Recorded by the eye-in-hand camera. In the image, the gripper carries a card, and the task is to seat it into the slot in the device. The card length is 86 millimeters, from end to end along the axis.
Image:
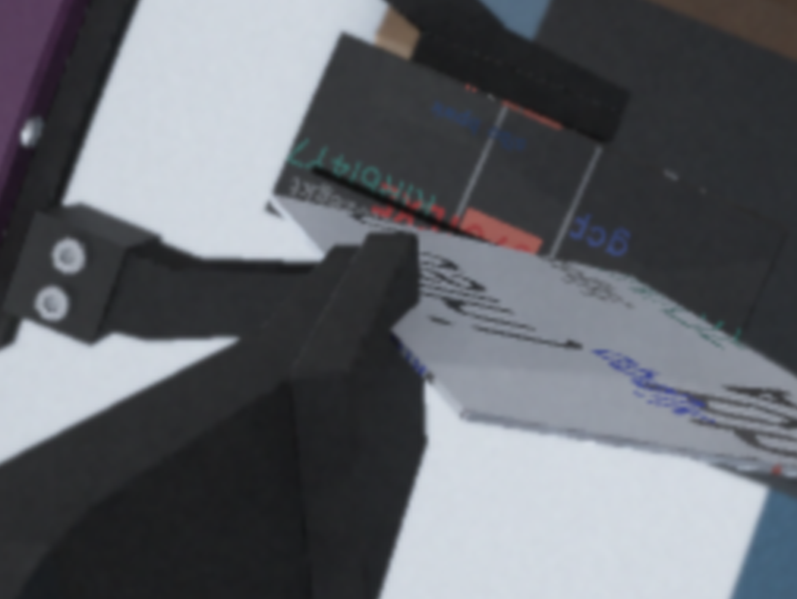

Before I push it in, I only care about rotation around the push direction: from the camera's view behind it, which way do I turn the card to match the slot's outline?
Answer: Clockwise

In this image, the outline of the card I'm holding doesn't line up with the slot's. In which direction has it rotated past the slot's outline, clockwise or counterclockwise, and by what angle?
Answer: Counterclockwise, 8°.

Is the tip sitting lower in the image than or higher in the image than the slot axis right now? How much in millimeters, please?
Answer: 1 mm higher

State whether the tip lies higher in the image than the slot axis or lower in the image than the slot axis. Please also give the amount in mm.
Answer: 1 mm higher

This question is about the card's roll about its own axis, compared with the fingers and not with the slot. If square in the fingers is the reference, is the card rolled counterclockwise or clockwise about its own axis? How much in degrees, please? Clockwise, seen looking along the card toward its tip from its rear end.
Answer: 17° clockwise

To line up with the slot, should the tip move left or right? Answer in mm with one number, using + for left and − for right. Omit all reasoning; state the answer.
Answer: -3

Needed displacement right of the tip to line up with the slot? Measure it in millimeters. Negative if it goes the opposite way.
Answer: 3

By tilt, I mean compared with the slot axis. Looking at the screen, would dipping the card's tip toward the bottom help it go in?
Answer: Yes

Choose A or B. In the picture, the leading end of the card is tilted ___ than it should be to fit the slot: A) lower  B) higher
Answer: B

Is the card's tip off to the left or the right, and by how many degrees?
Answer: The left, 21°

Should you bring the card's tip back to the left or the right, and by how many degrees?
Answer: The right, 21°
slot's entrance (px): [481, 242]
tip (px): [457, 239]
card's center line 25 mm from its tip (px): [518, 285]
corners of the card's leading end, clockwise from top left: [280, 195], [622, 274], [620, 280], [278, 202]
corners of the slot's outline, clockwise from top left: [319, 166], [648, 310], [644, 319], [316, 175]
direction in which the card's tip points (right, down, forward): [-0.41, -0.26, 0.88]
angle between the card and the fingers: 25°
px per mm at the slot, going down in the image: 6.9
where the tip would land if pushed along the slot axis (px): [464, 235]
